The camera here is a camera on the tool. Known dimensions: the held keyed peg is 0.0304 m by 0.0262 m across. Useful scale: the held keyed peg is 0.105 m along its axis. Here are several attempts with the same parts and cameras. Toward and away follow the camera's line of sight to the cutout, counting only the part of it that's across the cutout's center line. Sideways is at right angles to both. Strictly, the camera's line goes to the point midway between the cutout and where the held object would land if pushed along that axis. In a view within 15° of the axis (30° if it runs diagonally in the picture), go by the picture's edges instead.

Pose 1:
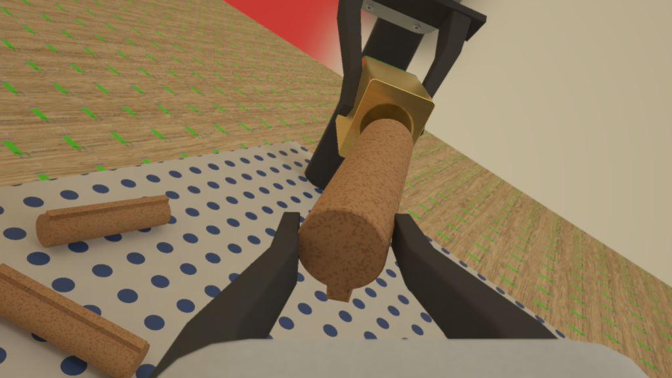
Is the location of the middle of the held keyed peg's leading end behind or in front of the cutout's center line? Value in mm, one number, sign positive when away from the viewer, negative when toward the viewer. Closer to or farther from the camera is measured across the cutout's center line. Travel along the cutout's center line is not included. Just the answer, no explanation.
2

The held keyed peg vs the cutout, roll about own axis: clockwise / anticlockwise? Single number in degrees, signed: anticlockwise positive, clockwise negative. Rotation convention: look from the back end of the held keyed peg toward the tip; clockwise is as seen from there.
20

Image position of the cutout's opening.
[385, 129]

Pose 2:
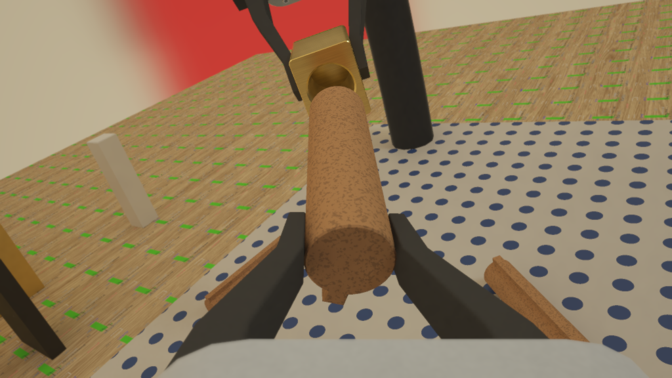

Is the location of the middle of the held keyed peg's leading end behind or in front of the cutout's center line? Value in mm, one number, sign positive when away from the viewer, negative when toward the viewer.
-2

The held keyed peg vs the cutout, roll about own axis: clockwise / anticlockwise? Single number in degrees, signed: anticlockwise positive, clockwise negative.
-35

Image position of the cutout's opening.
[331, 87]

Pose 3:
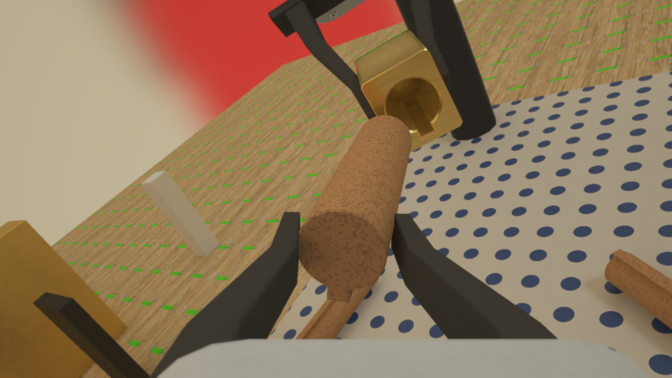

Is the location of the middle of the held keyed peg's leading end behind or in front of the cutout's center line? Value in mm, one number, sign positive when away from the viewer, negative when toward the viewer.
8

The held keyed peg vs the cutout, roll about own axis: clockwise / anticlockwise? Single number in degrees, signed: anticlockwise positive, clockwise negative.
-33

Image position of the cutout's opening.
[413, 105]

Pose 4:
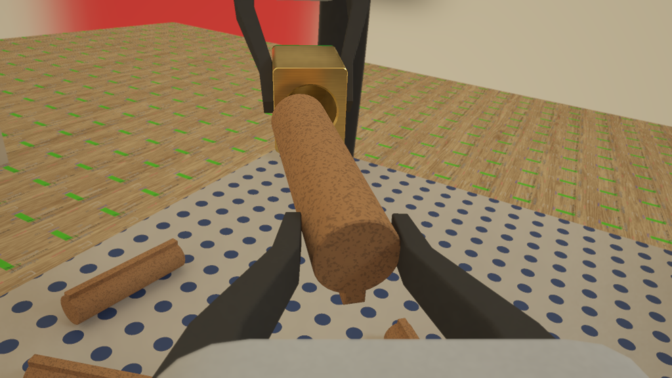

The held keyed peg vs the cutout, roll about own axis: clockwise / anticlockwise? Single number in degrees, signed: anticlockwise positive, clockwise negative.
0

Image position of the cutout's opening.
[310, 112]

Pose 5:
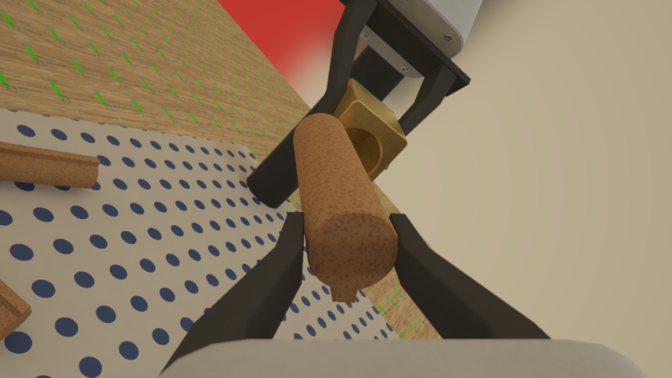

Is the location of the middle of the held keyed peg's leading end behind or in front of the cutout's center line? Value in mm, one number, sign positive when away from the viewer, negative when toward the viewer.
-10

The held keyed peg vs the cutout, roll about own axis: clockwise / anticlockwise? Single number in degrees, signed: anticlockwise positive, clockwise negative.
31

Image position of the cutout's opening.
[354, 153]
